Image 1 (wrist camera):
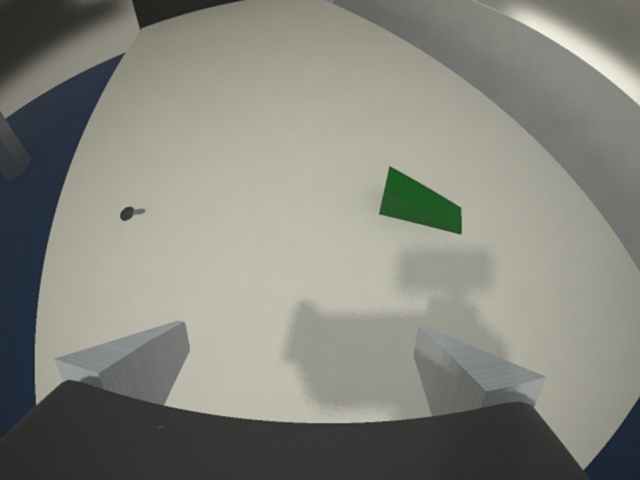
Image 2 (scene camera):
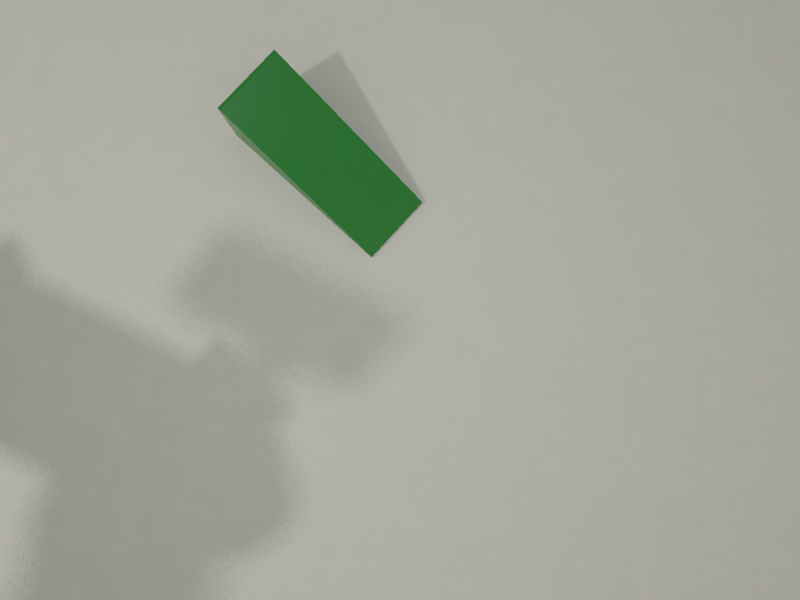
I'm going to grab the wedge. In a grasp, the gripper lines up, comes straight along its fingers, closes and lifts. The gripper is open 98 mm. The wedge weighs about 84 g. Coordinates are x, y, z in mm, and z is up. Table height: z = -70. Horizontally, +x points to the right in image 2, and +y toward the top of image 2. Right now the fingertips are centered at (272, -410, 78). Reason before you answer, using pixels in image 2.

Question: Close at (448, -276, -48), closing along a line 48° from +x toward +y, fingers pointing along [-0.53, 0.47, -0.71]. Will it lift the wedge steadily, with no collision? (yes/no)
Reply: Open fingertips: (214, 186) and (341, 51)
Their height above the table: 22 mm
Way in: clear.
The fingers overlap it by 15 mm from their tips.
Width at the pads: 40 mm
Once gripped, the pads press on it head-on.
Weight: about 84 g
Center of mass: (306, 143)
The pads can hold that.
Answer: yes
